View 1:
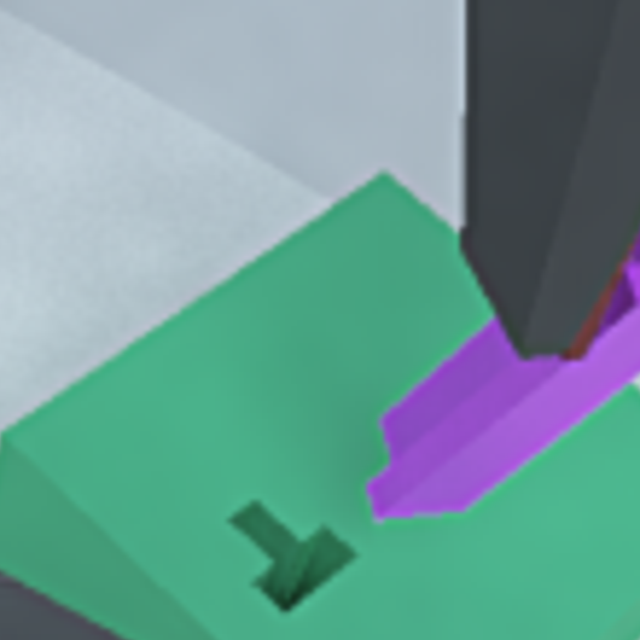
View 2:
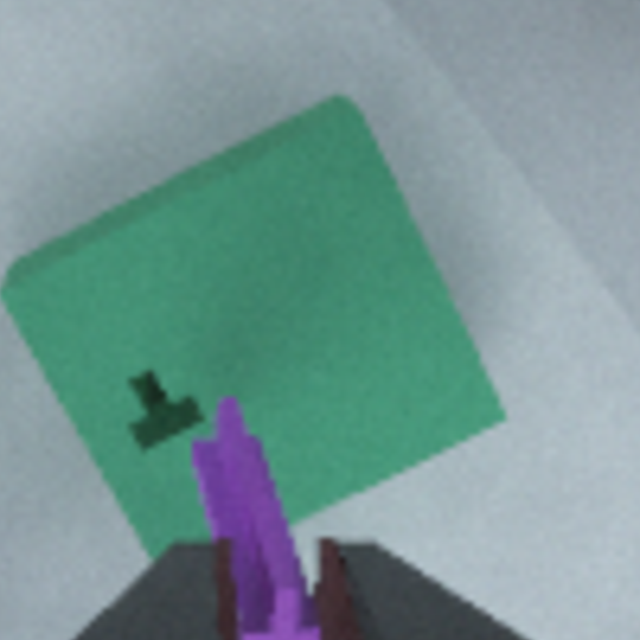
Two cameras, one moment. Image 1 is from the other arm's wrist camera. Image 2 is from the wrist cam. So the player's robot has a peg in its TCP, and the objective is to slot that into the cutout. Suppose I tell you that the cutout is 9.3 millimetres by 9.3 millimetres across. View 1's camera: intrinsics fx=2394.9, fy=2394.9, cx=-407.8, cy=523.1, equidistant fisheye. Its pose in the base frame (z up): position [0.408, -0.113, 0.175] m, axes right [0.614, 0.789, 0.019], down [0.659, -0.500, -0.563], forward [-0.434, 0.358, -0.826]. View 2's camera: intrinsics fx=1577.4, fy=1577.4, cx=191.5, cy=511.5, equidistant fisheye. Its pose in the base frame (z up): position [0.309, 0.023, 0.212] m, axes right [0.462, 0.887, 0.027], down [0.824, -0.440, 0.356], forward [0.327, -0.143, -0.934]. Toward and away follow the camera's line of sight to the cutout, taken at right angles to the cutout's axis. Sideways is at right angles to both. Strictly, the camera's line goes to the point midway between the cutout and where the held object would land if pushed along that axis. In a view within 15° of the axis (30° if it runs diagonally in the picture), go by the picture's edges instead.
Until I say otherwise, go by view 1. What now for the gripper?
Tilt the peg's back end 14° left and 6° farther from the camera, pivoting on its tip. Roll it 28° counterclockwise, as seen from its back end. Move the peg 6.3 mm left and 5.4 mm closer to the camera. Then guide it straight in.
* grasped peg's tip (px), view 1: (405, 466)
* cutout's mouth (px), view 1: (281, 546)
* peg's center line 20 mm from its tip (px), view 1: (533, 360)
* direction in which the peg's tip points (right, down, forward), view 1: [-0.18, 0.36, 0.92]
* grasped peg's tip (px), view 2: (225, 427)
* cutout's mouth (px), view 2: (156, 405)
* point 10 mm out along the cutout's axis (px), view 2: (157, 429)
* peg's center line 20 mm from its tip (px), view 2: (254, 521)
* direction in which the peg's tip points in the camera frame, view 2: [-0.14, -0.57, 0.81]
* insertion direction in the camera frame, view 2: [-0.03, -0.36, 0.93]
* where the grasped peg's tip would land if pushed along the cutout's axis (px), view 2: (222, 405)
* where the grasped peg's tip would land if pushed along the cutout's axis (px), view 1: (373, 532)
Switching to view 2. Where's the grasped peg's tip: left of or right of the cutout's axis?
right
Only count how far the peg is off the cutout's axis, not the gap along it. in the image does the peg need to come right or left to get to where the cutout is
left
